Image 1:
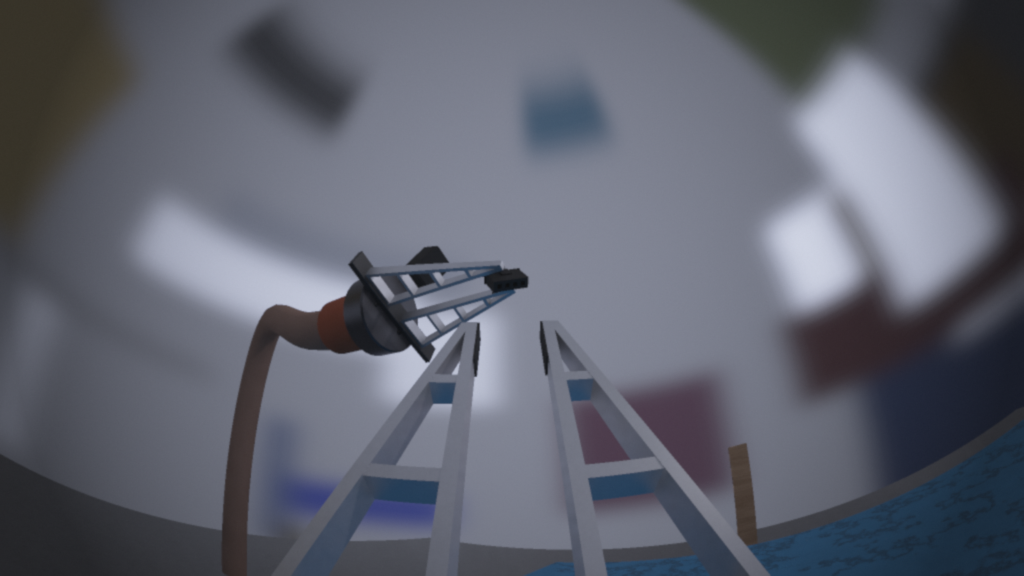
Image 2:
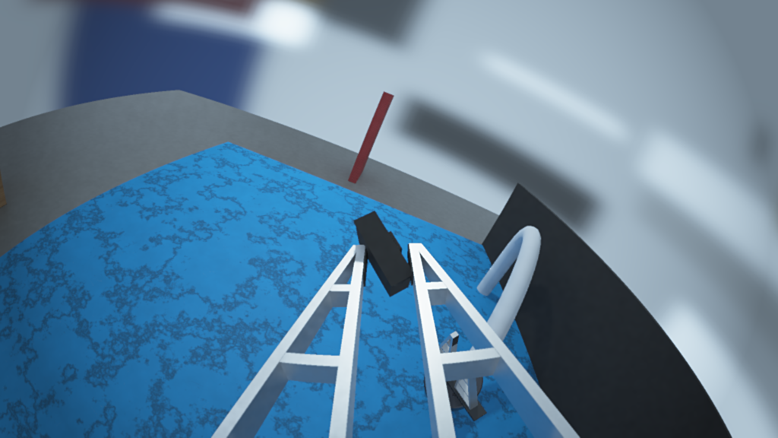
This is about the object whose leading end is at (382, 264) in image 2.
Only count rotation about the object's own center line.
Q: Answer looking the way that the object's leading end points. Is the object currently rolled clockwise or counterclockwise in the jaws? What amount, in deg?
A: counterclockwise, 28°
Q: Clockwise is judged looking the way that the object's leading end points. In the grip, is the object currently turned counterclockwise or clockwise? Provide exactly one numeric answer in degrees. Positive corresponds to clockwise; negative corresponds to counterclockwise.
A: -28
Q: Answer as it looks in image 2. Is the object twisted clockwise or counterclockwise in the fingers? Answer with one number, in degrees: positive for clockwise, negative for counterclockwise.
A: -28
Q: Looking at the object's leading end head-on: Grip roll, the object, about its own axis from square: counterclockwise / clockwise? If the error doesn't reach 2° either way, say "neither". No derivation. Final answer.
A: clockwise
